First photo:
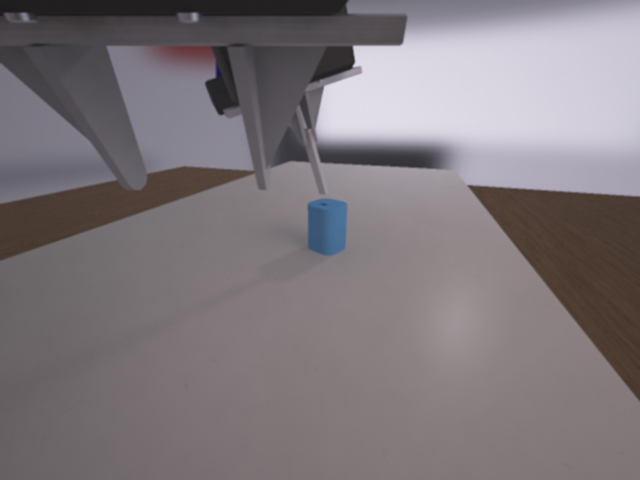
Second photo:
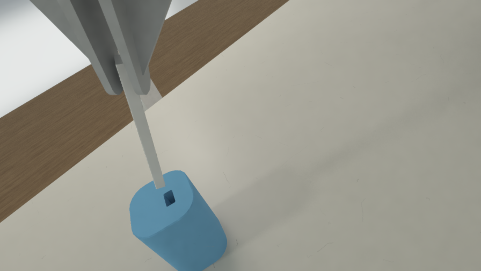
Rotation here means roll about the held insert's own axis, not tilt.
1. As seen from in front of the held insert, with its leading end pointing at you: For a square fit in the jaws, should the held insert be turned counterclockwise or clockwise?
counterclockwise
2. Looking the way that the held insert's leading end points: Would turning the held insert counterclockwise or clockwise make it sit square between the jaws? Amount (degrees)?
clockwise, 24.8°
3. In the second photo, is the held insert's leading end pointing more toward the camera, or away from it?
away
